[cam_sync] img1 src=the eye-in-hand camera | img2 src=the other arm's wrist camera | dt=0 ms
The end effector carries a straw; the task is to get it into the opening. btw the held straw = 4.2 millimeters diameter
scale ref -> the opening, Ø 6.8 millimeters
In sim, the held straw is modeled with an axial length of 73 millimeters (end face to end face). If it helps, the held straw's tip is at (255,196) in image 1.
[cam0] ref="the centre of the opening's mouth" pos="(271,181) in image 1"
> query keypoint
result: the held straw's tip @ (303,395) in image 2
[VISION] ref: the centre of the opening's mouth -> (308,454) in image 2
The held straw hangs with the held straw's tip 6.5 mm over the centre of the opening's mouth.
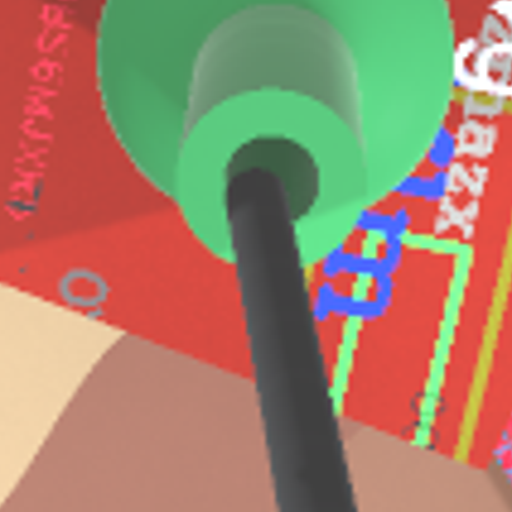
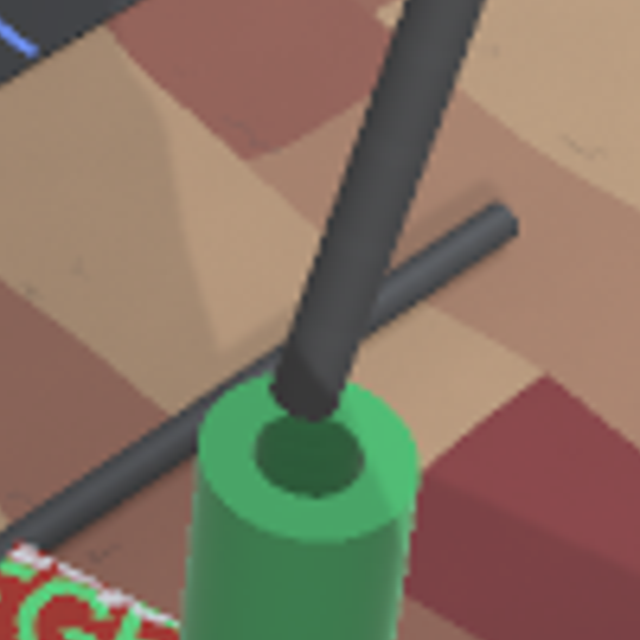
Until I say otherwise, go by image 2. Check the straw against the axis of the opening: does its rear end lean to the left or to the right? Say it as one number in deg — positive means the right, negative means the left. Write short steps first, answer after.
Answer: Tip at (303,395)
30 mm back along its center line: (436,23)
If it were straight, that would be at (346,40)
The difference has a component of 88.1 px to the right
At about 18.13 px/mm, that's 88.1 / 18.13 = 4.9 mm
Its rear end leans asin(4.9 / 30) = 9° that way, so its tip points to the left
=> 9
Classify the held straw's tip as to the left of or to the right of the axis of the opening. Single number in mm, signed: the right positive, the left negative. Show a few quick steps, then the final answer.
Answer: Tip at (303,395), opening at (308,454)
Gap along the axis ≈ 6.5 mm
Pushed straight in, it lands at (295,466)
Its miss has a component of 11.8 px to the left
Scale that way ≈ 16.57 px/mm
Offset = 11.8 / 16.57 = 0.7 mm
=> -0.7
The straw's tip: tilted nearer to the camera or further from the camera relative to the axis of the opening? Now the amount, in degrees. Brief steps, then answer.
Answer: If it were straight, the straw would be seen about 42° from end-on
It's seen about 48° from end-on
Its rear end leans 48 - 42 = 6° further from the camera, so its tip points nearer to the camera
=> 6 degrees nearer
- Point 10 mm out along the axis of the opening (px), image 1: (270,220)
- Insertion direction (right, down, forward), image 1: [-0.03, -0.31, 0.95]
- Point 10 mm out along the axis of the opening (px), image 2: (322,345)
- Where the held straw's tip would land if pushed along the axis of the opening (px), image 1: (256,171)
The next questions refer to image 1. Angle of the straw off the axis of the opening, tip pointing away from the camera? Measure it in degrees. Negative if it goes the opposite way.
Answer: -9
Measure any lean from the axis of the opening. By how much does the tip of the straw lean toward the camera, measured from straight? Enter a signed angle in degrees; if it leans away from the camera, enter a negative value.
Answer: 9°
